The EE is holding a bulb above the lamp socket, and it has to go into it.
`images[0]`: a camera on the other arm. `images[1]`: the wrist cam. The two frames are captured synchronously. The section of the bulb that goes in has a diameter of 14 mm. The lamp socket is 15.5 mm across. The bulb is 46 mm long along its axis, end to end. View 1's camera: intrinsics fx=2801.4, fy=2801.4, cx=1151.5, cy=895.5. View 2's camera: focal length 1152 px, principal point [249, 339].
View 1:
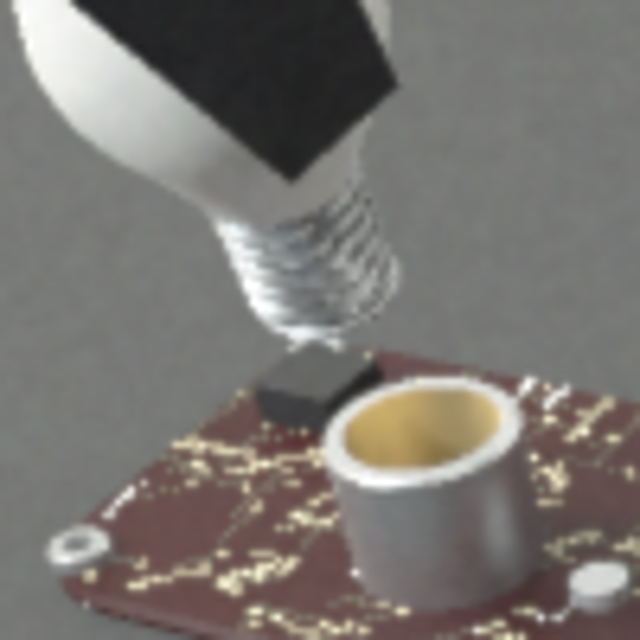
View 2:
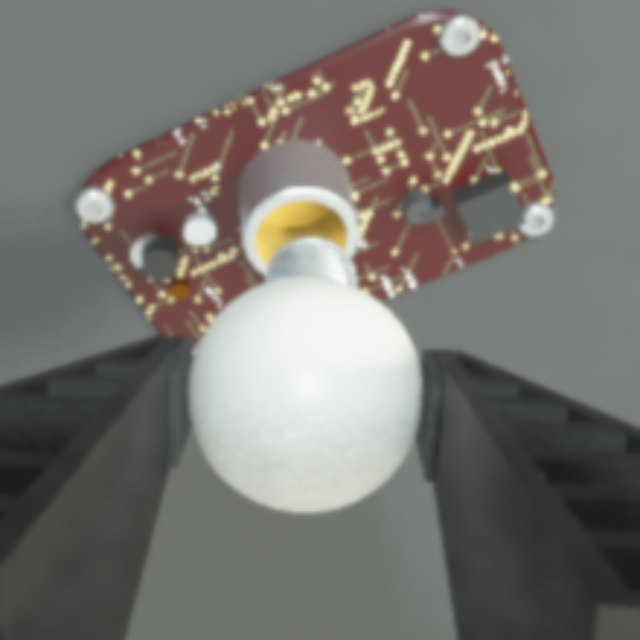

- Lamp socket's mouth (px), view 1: [421, 427]
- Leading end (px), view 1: [329, 292]
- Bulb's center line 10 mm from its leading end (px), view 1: [293, 208]
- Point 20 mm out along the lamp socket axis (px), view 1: [376, 244]
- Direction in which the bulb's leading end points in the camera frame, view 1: [0.09, 0.58, 0.81]
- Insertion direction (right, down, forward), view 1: [0.04, 0.74, 0.67]
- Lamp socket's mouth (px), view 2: [301, 238]
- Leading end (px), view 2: [310, 277]
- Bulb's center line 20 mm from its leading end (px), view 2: [307, 346]
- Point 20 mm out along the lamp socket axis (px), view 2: [313, 317]
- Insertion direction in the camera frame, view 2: [-0.06, -0.66, 0.75]
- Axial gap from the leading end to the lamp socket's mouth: 17.4 mm
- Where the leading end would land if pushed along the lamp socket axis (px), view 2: [300, 210]
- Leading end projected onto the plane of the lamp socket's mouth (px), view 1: [371, 451]
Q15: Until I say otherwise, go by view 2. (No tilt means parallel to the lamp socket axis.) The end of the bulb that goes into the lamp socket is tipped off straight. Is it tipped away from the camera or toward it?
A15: away
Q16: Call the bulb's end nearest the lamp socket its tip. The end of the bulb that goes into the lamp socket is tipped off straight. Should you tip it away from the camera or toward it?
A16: toward
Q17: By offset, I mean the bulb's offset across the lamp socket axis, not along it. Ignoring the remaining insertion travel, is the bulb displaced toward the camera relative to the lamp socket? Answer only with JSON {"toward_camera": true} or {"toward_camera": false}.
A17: {"toward_camera": true}
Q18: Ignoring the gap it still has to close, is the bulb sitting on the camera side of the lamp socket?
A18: Yes
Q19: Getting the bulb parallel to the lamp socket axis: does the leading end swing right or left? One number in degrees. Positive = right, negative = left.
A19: -5
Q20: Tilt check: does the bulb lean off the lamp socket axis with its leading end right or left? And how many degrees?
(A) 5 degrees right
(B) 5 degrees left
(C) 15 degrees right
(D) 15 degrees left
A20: A
